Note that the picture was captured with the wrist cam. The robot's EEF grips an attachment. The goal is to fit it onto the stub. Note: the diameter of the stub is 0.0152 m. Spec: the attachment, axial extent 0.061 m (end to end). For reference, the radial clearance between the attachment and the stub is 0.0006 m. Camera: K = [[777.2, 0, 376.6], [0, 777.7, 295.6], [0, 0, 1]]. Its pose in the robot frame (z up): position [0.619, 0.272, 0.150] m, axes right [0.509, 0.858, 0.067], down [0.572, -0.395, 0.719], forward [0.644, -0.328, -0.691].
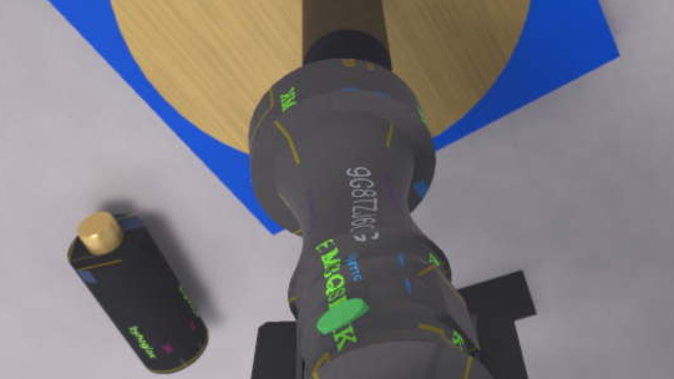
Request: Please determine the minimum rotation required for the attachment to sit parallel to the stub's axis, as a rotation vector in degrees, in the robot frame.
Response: [5, -3, 0]
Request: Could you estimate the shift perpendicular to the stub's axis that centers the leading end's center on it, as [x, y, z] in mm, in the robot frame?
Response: [1.6, 1.7, 0.0]
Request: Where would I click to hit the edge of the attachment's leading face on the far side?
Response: x=342, y=206
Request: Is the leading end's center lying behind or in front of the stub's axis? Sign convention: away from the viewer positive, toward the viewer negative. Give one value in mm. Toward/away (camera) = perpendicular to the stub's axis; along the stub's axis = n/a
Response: -0.6
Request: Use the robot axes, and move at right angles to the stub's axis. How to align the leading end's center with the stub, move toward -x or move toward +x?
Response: +x
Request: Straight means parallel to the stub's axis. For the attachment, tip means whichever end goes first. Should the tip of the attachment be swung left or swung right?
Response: It should be swung right.
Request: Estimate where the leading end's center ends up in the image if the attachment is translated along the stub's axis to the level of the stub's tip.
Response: x=333, y=69
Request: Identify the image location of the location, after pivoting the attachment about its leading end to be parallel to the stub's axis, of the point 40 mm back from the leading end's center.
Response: x=348, y=340
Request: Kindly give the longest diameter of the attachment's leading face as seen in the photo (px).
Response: 176 px
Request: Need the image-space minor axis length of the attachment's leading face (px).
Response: 148 px
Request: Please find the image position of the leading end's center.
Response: x=337, y=138
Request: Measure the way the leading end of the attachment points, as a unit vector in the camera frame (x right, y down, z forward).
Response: [-0.16, -0.71, 0.69]
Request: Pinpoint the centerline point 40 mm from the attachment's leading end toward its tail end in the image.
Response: x=380, y=336
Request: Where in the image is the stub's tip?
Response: x=347, y=71
